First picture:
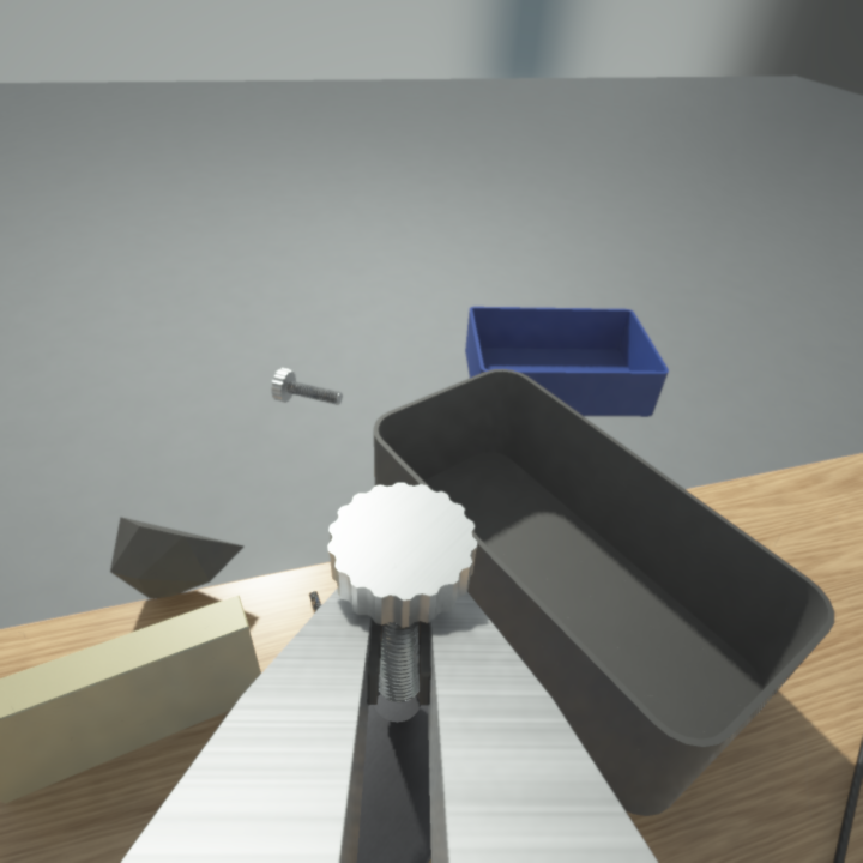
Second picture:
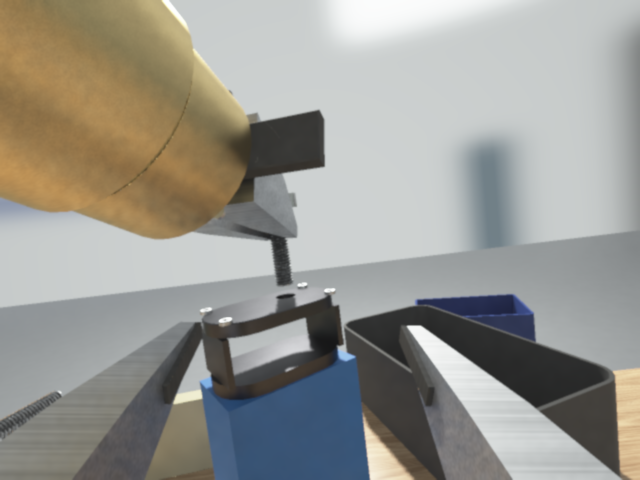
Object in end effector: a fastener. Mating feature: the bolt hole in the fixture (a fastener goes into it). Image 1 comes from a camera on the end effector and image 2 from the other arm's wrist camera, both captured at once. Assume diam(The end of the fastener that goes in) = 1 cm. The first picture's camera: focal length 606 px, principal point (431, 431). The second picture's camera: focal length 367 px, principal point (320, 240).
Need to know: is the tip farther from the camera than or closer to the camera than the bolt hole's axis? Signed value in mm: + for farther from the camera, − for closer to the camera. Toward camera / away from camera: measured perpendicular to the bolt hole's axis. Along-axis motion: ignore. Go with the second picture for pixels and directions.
0.2
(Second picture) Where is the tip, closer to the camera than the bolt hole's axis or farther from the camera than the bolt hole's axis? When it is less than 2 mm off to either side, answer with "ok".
ok
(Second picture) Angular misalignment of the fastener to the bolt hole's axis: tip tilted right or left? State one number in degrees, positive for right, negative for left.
0
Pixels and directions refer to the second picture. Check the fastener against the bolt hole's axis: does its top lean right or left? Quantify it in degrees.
0 degrees
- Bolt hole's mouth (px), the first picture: (397, 696)
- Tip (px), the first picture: (399, 681)
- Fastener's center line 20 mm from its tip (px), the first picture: (400, 630)
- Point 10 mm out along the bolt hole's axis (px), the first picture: (398, 674)
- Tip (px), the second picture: (284, 284)
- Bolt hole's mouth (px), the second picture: (285, 296)
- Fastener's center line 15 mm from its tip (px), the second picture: (281, 257)
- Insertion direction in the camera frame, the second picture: [0.12, 0.99, 0.09]
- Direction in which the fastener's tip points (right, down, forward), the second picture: [0.12, 0.99, 0.09]
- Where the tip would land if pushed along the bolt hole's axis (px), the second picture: (286, 295)
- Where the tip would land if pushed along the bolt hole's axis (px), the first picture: (398, 695)
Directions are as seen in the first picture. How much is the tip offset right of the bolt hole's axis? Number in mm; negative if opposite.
0.2
